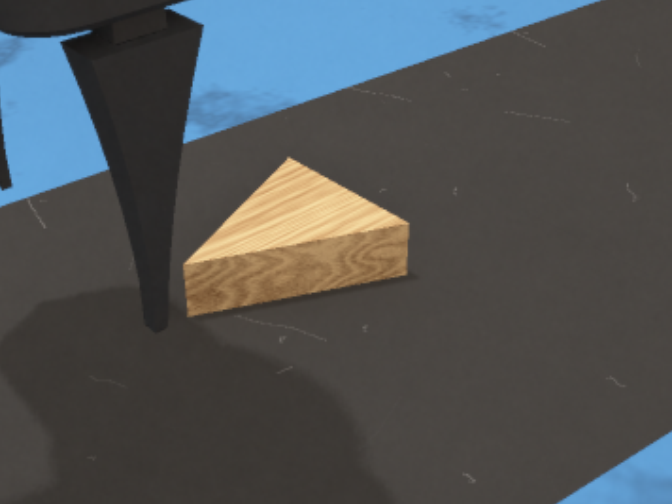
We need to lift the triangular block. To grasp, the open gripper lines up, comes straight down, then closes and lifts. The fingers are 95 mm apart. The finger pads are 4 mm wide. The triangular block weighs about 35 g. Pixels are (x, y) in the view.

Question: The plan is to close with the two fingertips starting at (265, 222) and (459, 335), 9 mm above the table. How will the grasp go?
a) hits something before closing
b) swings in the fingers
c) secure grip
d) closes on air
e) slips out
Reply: a
